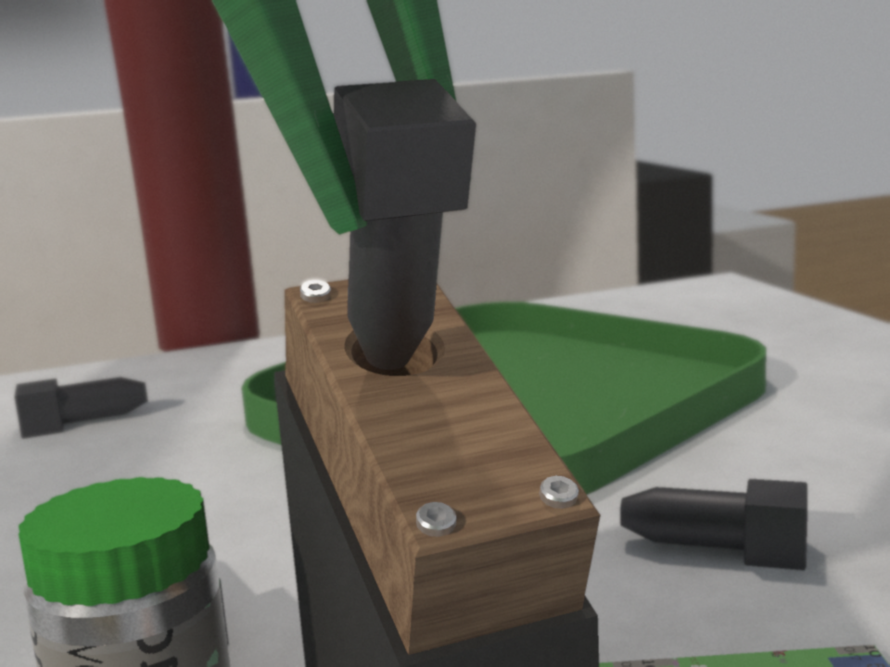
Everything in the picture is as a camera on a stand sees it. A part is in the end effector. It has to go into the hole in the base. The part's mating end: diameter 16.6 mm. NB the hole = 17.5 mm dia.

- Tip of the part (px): (387, 356)
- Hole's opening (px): (394, 346)
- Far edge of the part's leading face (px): (388, 344)
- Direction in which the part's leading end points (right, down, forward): [-0.08, 0.82, 0.57]
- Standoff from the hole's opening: 2.0 mm
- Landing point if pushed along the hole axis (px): (387, 364)
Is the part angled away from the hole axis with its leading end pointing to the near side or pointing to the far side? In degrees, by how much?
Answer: 0.5° to the far side
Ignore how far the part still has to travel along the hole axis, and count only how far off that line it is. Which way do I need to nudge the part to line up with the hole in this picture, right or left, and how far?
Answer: Right, 1.3 mm
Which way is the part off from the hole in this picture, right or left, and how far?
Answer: Left, 1.3 mm
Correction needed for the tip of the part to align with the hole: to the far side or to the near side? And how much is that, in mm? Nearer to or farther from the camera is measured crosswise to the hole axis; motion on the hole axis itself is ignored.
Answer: 6.5 mm to the far side
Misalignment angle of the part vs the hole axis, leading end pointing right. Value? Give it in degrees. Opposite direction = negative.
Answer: -0.8
